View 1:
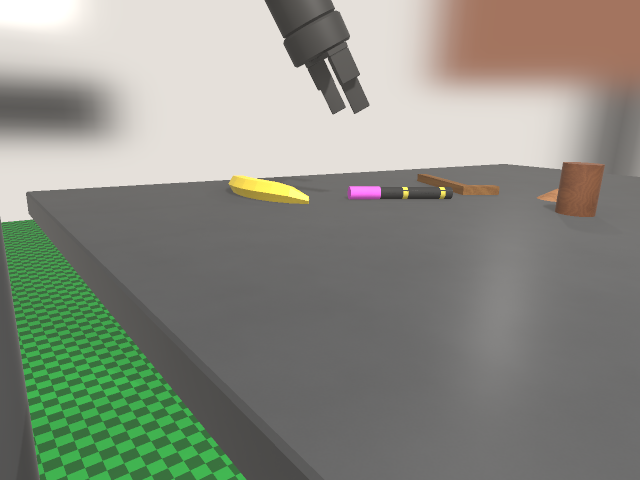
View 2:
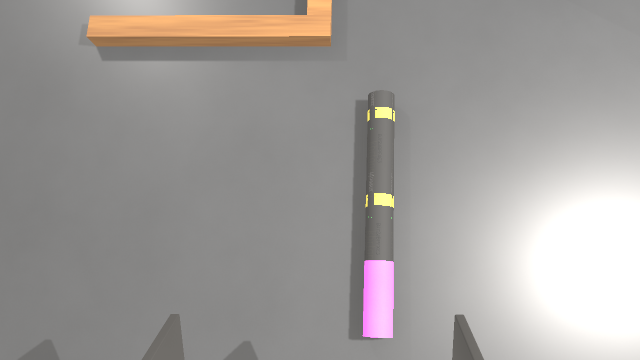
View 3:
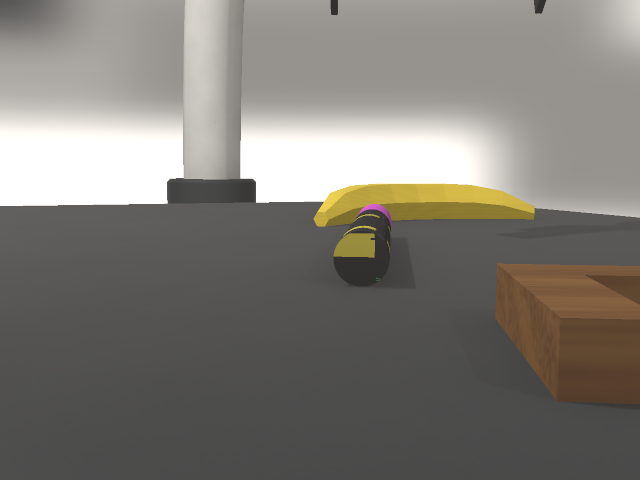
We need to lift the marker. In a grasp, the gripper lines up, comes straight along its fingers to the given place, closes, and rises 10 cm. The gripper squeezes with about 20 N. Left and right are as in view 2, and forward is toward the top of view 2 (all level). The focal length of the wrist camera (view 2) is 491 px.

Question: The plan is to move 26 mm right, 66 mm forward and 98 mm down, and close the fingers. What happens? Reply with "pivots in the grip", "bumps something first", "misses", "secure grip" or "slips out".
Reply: secure grip

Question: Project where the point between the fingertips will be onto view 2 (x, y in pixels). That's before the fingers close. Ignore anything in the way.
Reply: (371, 207)

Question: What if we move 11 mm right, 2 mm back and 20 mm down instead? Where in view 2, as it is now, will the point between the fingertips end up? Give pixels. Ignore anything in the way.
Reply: (347, 342)

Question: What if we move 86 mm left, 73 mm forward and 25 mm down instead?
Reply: (123, 161)
